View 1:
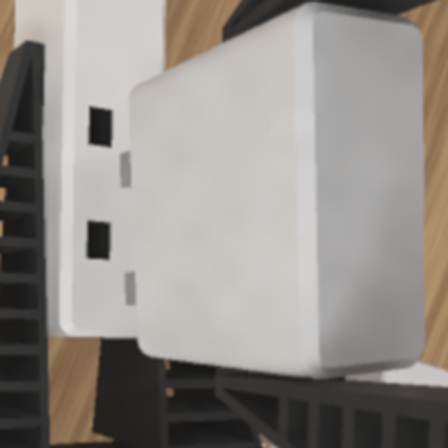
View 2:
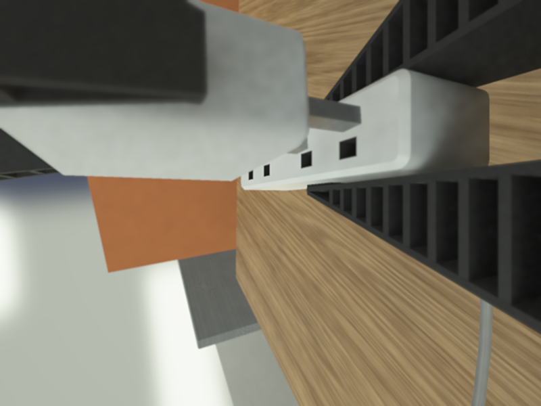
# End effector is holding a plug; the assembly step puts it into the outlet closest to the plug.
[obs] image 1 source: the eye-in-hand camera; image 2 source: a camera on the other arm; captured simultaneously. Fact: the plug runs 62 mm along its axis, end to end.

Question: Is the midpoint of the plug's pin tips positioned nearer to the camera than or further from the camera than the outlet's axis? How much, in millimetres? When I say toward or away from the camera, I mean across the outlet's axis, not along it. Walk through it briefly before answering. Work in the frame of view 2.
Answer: View 2: leading end at (324, 134), outlet at (324, 154)
View 1: leading end at (130, 230), outlet at (99, 183)
Let g be the gap along the axis, d the offset away from view 2's camera, and s the offset downward in view 2
s ≈ -5.7 mm
In view 2 it looks 0.5 mm out along the axis: 0.83 g + 0.55 d + 0.02 s = 0.5
In view 1 it looks 10.1 mm across the axis (down is positive): -0.8 d - 0.6 s = 10.1
Solving: g = 6.3 mm, d = -8.4 mm
=> Nearer, 8.4 mm
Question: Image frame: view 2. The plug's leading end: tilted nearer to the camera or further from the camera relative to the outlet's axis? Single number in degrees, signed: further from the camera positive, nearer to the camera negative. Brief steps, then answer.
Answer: Leading end at (324, 134)
50 mm back along its center line: (111, 107)
If it were straight, that would be at (112, 110)
The difference has a component of 1.2 px nearer to the camera
At about 0.68 px/mm, that's 1.2 / 0.68 = 1.8 mm
Its rear end leans asin(1.8 / 50) = 2° that way, so its leading end points further from the camera
=> 2
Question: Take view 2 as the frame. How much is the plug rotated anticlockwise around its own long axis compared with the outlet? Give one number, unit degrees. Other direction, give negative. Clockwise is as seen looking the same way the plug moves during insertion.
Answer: 5
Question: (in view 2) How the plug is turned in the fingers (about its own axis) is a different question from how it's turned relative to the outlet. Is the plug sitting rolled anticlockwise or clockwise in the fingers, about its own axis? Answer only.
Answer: Anticlockwise
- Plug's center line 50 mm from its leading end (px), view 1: (304, 204)
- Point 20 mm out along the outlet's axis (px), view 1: (150, 165)
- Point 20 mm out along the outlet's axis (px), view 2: (264, 150)
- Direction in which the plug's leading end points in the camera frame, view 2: [0.90, 0.00, 0.43]
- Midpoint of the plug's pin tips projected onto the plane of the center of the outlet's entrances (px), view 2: (343, 136)
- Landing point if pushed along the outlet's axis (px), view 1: (115, 233)
